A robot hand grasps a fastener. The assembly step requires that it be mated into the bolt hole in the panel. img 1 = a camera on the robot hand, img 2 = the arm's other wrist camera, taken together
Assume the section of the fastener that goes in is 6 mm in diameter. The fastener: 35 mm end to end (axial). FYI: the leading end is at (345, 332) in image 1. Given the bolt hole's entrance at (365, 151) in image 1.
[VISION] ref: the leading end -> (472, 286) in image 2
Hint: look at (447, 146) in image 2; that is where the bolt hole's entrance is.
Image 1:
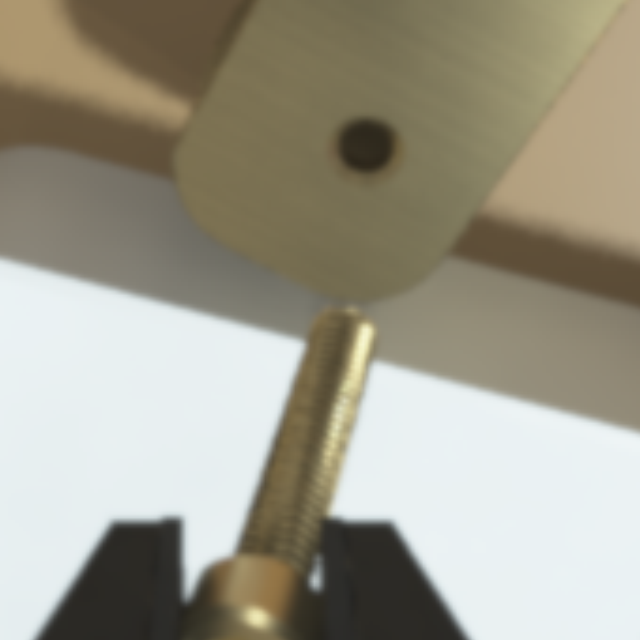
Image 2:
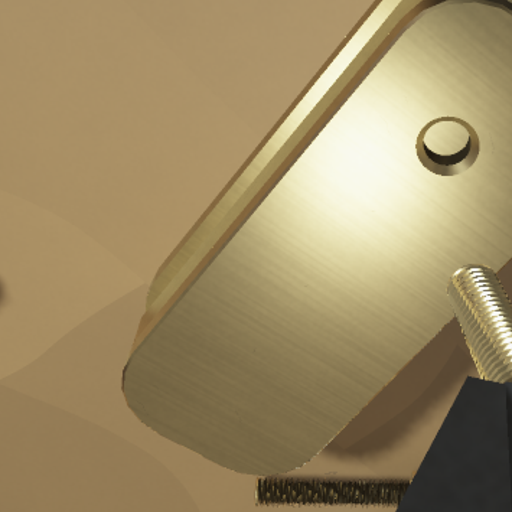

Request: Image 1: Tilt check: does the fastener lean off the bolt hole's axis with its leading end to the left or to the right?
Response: right
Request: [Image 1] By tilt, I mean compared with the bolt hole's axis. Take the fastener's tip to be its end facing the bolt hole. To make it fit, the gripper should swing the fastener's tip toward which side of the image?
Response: Left
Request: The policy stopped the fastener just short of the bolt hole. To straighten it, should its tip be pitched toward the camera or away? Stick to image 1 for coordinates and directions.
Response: Its tip should be pitched away from the camera.
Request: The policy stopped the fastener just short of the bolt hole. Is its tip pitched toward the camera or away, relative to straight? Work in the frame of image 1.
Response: Its tip is pitched toward the camera.
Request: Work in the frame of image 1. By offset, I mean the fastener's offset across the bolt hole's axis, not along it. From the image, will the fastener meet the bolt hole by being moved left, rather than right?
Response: No
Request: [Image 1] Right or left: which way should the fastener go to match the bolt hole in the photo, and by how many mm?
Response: Right, 0.6 mm
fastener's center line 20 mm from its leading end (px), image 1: (293, 499)
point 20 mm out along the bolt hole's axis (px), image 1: (358, 243)
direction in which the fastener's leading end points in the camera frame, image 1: [0.25, -0.47, 0.85]
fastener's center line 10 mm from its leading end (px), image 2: (495, 335)
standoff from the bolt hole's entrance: 35.2 mm
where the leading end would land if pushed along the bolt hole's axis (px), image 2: (452, 147)
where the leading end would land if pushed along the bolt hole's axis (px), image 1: (360, 151)
